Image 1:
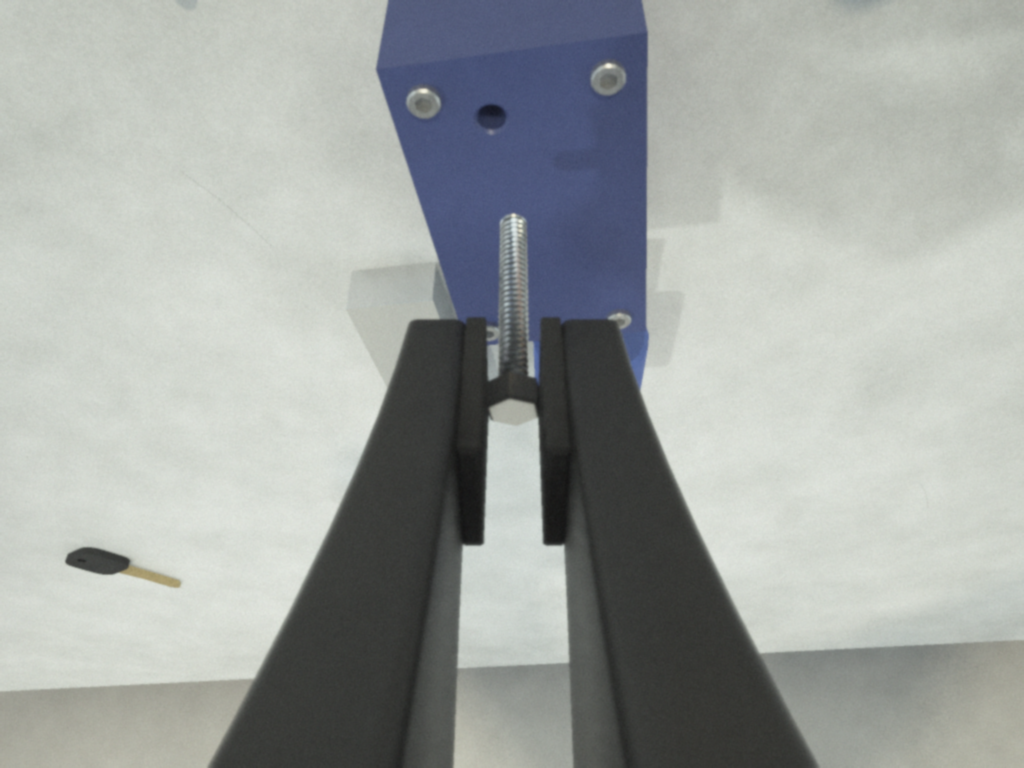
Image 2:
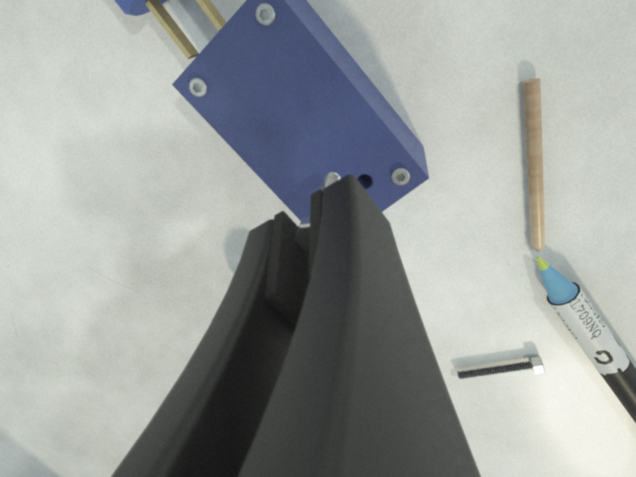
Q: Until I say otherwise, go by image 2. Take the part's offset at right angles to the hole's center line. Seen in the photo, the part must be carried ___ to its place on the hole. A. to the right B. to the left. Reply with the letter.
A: A
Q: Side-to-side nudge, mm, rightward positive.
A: 8 mm
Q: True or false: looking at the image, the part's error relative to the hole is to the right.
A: False
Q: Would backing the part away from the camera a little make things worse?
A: No
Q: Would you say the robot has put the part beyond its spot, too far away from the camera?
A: No
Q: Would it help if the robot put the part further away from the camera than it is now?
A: Yes
